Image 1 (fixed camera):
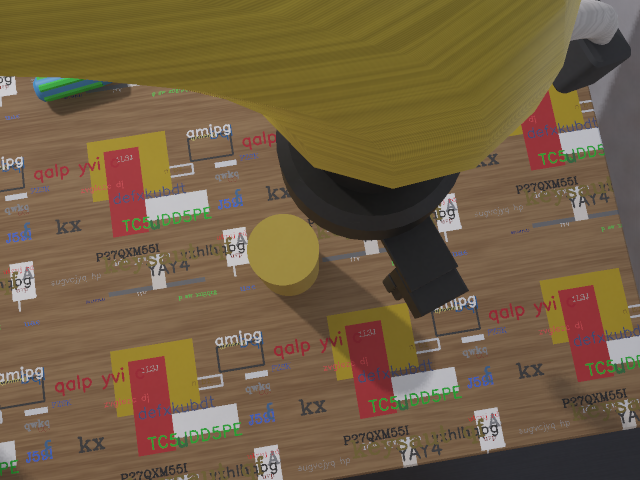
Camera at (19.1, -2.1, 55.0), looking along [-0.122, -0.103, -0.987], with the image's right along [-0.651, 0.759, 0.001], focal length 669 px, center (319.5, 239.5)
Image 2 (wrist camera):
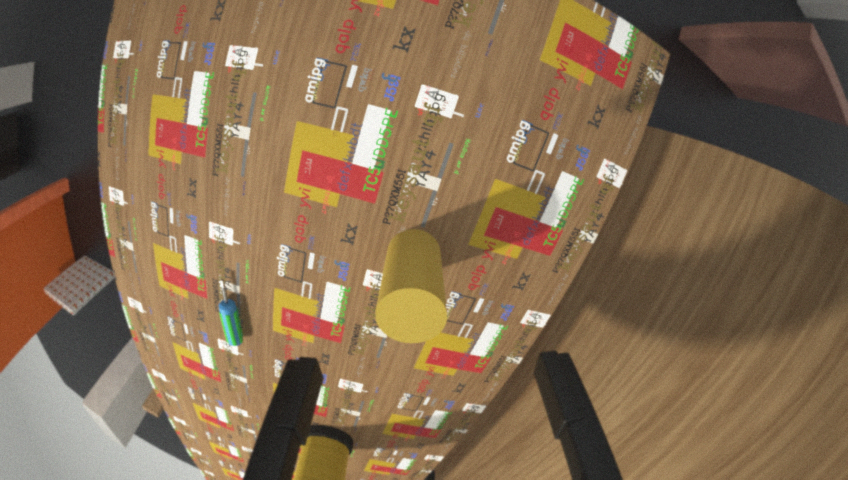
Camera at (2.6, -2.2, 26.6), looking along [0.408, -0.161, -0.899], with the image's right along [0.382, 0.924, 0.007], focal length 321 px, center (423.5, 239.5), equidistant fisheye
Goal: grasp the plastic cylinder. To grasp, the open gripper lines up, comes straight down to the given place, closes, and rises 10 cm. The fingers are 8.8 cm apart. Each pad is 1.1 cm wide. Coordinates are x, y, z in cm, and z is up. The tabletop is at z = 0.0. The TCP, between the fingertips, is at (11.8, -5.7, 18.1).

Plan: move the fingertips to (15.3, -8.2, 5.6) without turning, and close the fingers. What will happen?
It's held firmly, and lifts cleanly.

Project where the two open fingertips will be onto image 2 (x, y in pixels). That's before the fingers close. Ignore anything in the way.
(357, 284) and (468, 281)

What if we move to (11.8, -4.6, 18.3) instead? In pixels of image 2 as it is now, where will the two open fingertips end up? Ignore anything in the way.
(342, 367) and (563, 357)

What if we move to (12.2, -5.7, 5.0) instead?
(368, 237) and (485, 234)
